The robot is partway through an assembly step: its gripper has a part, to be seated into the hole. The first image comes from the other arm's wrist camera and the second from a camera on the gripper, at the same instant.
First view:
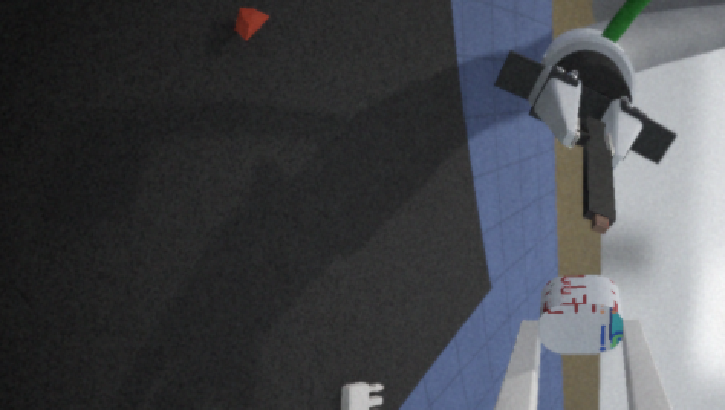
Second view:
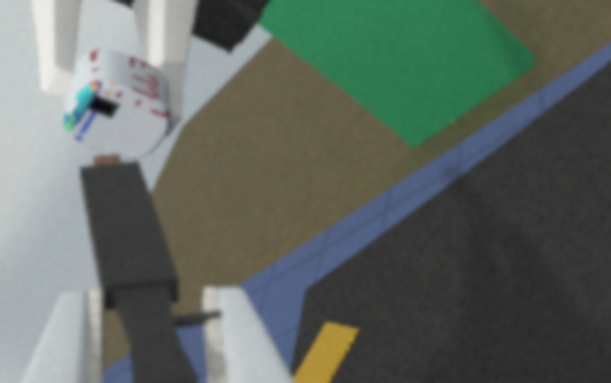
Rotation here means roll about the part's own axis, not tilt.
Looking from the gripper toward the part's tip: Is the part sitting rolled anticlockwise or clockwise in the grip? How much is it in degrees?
anticlockwise, 1.0°
